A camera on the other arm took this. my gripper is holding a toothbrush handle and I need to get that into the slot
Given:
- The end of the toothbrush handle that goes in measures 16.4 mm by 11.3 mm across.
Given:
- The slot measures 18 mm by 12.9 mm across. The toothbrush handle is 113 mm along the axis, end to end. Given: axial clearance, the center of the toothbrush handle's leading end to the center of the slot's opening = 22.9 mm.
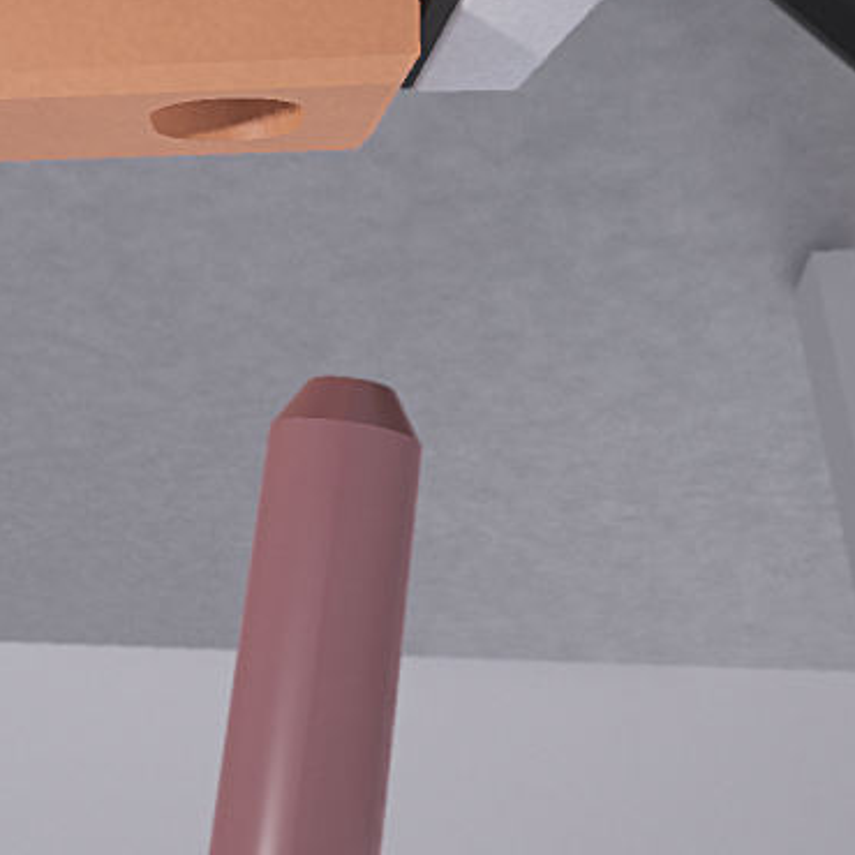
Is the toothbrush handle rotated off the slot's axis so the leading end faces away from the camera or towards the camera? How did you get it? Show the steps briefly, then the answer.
If it were straight, the toothbrush handle would be seen about 92° from end-on
It's seen about 76° from end-on
Its tail end leans 92 - 76 = 16° towards the camera, so its leading end points away from the camera
Answer: Away
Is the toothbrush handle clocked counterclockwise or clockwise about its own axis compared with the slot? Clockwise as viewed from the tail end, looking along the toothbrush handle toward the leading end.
Counterclockwise
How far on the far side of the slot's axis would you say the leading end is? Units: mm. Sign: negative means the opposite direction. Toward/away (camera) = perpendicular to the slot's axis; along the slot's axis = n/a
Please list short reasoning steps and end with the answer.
Leading end at (350, 393), slot at (227, 121)
Gap along the axis ≈ 22.9 mm
Pushed straight in, it lands at (343, 99)
Its miss has a component of 16.6 px towards the camera
Scale that way ≈ 2.53 px/mm
Offset = 16.6 / 2.53 = 6.6 mm
Answer: -6.6
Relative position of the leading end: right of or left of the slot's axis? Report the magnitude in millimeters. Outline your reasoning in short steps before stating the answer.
Leading end at (350, 393), slot at (227, 121)
Gap along the axis ≈ 22.9 mm
Pushed straight in, it lands at (343, 99)
Its miss has a component of 116.6 px right
Scale that way ≈ 12.38 px/mm
Offset = 116.6 / 12.38 = 9.4 mm
Answer: Right, 9.4 mm
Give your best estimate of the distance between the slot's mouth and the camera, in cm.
9.8 cm
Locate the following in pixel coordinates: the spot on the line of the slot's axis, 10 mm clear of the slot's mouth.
(229, 238)
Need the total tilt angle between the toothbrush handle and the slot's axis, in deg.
18 degrees
